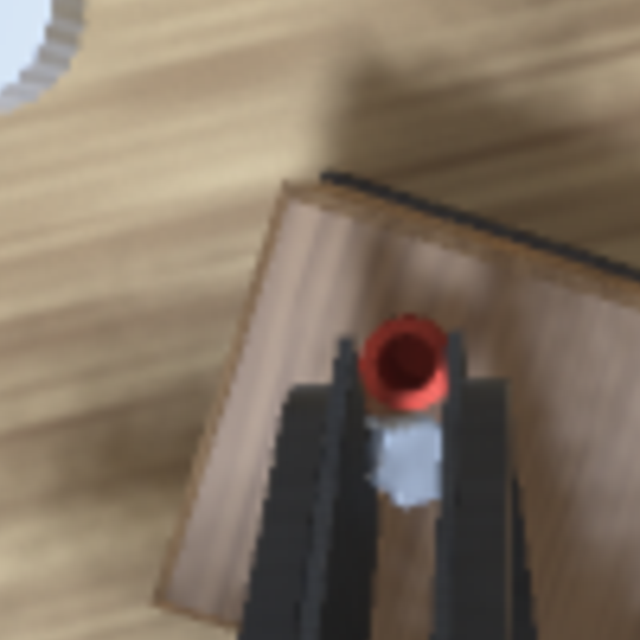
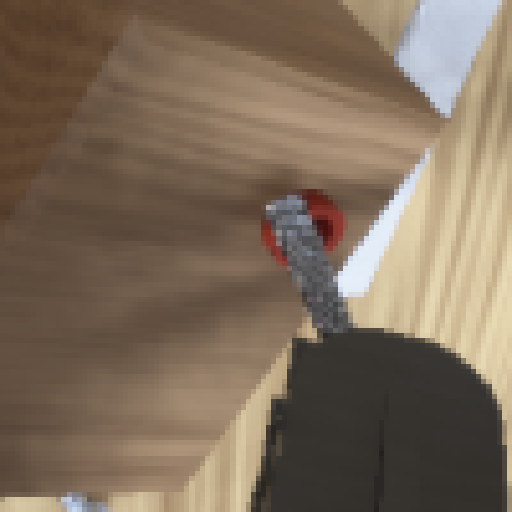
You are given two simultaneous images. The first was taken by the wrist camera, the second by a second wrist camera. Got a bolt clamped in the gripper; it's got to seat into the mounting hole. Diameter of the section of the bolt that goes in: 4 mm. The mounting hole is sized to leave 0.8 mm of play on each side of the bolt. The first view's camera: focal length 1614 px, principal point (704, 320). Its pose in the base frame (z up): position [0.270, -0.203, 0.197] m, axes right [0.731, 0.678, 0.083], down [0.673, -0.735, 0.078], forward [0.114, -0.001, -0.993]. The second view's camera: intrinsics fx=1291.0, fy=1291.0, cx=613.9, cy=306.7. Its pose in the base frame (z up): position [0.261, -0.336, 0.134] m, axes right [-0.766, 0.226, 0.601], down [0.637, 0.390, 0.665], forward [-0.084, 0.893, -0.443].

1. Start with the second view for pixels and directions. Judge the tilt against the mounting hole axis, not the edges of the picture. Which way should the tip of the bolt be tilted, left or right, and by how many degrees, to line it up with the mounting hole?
Left, 14 degrees
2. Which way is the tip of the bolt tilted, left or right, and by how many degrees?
Right, 14 degrees
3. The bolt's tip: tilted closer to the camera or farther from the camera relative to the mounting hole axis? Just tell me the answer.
Closer
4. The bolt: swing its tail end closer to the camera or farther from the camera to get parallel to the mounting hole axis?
Closer
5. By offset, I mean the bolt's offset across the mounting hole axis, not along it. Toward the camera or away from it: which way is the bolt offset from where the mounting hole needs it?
Toward
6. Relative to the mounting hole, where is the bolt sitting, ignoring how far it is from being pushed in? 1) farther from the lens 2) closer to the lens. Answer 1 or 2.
2
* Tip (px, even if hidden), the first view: (341, 425)
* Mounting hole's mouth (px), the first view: (406, 364)
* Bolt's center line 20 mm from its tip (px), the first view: (403, 455)
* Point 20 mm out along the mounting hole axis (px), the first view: (381, 390)
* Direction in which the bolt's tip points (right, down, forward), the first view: [-0.44, -0.06, 0.89]
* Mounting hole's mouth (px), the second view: (309, 237)
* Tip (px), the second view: (283, 204)
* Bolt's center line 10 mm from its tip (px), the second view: (320, 293)
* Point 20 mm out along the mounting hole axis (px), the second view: (410, 367)
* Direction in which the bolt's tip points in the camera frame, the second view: [-0.42, -0.89, 0.20]
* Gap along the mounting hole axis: 0.0008 m
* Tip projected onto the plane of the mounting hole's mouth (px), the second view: (279, 199)
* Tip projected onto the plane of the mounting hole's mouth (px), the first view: (343, 424)
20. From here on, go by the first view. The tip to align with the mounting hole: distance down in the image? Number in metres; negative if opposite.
-0.0054
